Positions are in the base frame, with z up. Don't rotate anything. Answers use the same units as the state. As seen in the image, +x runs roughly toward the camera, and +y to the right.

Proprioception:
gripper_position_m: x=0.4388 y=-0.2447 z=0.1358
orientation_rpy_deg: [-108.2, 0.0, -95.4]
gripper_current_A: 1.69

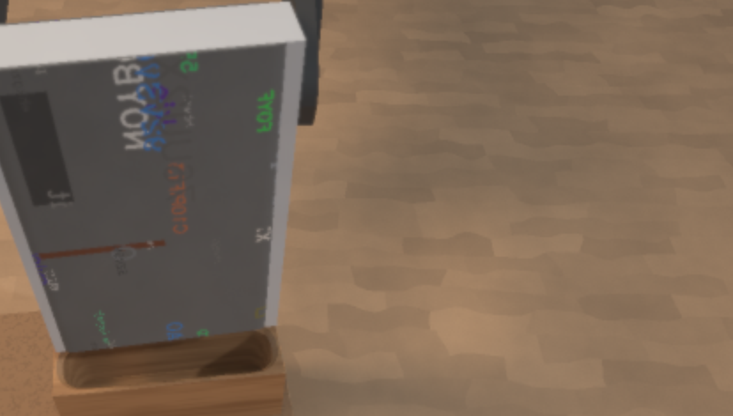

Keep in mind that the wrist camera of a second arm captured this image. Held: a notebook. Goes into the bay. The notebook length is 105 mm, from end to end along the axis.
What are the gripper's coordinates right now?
x=0.4388 y=-0.2447 z=0.1358
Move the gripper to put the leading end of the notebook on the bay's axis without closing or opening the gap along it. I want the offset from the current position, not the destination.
x=0.0031 y=-0.0001 z=0.0000
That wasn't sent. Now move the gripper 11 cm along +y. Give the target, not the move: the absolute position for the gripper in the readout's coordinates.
x=0.4388 y=-0.1347 z=0.1358
